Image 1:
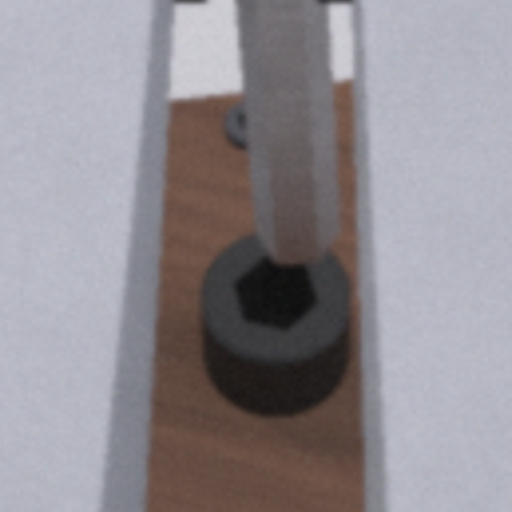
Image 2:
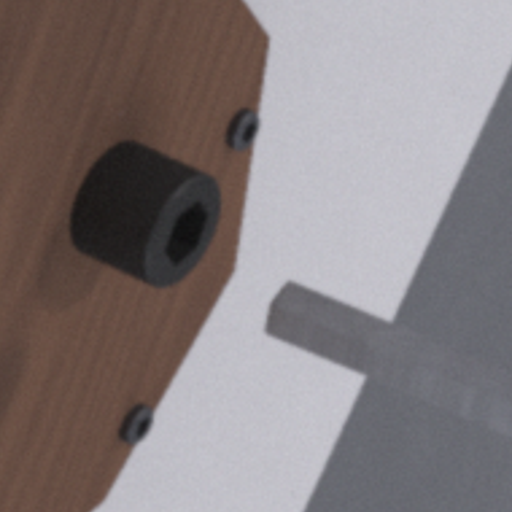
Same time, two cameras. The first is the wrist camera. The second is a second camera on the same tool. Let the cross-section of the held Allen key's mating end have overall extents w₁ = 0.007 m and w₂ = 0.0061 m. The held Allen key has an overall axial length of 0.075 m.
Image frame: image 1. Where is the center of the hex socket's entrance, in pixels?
[276, 293]
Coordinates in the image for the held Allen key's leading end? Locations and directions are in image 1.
[298, 234]
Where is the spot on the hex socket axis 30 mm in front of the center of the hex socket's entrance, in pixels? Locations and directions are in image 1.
[274, 87]
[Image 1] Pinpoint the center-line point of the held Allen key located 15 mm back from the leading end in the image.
[290, 126]
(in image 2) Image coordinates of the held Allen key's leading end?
[280, 308]
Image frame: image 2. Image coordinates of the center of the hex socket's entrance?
[186, 233]
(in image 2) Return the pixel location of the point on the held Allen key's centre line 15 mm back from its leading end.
[408, 362]
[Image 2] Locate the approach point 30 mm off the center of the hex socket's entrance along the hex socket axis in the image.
[436, 349]
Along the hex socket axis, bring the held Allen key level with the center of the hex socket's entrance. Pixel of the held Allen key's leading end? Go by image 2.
[168, 256]
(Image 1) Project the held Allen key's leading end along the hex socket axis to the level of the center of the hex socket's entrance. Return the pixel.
[298, 321]
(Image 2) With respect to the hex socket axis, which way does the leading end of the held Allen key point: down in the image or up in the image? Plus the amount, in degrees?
2.3° down
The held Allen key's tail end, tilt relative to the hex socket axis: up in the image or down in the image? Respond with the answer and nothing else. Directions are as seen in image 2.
up
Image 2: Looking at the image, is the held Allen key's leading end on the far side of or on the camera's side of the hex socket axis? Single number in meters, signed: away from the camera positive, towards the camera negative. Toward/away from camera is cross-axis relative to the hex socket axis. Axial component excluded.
-0.001
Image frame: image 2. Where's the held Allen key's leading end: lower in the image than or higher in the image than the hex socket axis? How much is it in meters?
0.003 m lower
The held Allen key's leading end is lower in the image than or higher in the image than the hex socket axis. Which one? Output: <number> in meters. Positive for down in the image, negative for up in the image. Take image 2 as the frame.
+0.003
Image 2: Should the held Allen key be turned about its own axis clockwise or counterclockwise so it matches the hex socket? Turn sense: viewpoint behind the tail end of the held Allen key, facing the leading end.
clockwise
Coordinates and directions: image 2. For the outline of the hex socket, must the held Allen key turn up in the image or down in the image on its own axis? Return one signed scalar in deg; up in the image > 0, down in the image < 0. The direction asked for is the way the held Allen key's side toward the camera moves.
+14.4
